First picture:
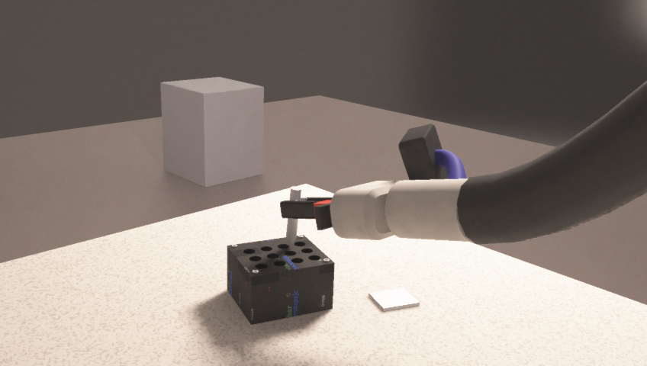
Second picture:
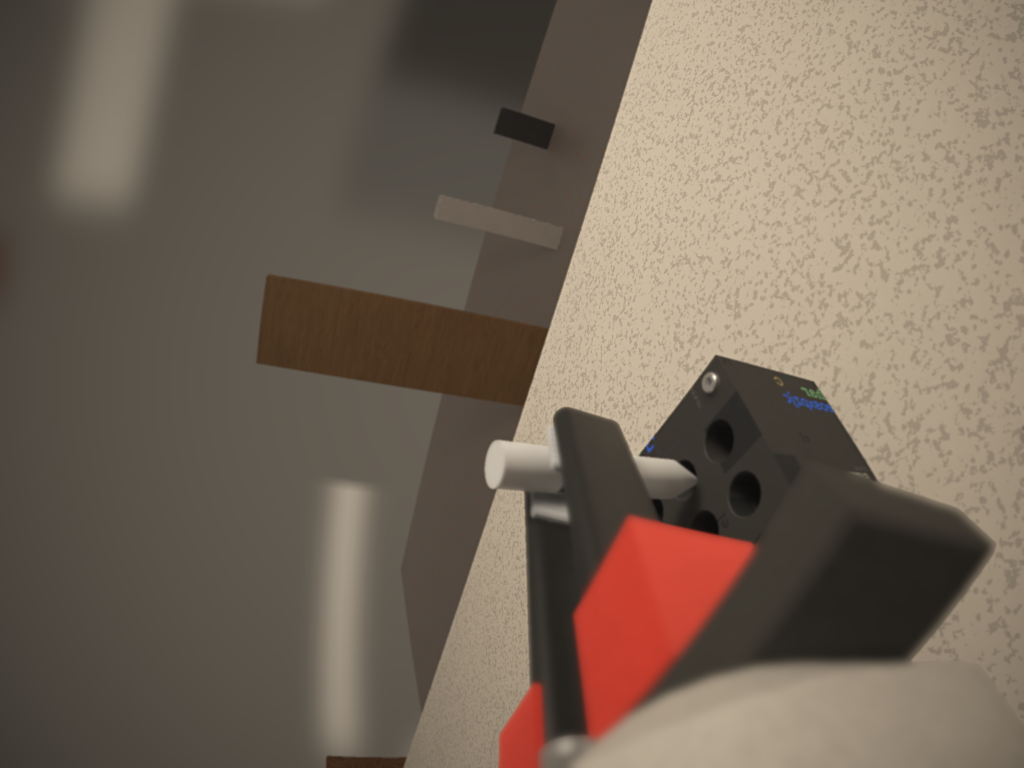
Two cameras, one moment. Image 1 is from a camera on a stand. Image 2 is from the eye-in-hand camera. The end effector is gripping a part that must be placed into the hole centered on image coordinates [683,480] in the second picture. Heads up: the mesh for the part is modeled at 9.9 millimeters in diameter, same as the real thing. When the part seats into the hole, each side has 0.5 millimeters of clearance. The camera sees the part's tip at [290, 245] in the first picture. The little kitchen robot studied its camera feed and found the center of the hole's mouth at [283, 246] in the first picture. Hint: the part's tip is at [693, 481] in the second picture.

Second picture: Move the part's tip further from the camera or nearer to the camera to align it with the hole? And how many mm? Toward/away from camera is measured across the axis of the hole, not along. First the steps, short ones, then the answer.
The second picture: tip at [693, 481], hole at [683, 480]
The first picture: tip at [290, 245], hole at [283, 246]
Let g be the gap along the axis, d the offset away from the second picture's camera, and s the offset downward in the second picture
s ≈ 0.1 mm
In the second picture it looks -2.9 mm out along the axis: 0.77 g + 0.64 d = -2.9
In the first picture it looks 6.6 mm across the axis (right is positive): -0.96 d - 0.28 s = 6.6
Solving: g = 2.0 mm, d = -6.9 mm
So: 6.9 mm further

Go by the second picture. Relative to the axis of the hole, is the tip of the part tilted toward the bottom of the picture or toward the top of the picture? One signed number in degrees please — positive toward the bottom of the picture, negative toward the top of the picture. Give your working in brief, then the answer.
Tip at [693, 481]
50 mm back along its center line: [522, 467]
If it were straight, that would be at [515, 465]
The difference has a component of 0.7 px toward the bottom of the picture
At about 4.72 px/mm, that's 0.7 / 4.72 = 0.1 mm
Its back end leans asin(0.1 / 50) = 0° that way
So: 0

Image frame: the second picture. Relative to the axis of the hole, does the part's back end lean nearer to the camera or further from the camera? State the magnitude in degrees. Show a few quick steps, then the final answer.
If it were straight, the part would be seen about 49° from end-on
It's seen about 44° from end-on
Its back end leans 49 - 44 = 5° nearer to the camera, so its tip points further from the camera
So: 5° nearer
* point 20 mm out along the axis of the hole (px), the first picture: [283, 226]
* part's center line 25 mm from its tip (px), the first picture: [292, 220]
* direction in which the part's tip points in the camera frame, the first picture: [-0.11, 0.94, 0.31]
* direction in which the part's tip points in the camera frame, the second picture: [0.90, 0.16, 0.41]
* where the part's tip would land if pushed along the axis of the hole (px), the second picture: [699, 481]
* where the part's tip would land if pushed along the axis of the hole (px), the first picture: [290, 247]

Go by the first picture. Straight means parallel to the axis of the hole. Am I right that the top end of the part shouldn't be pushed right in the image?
Yes

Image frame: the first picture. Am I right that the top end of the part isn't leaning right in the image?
No
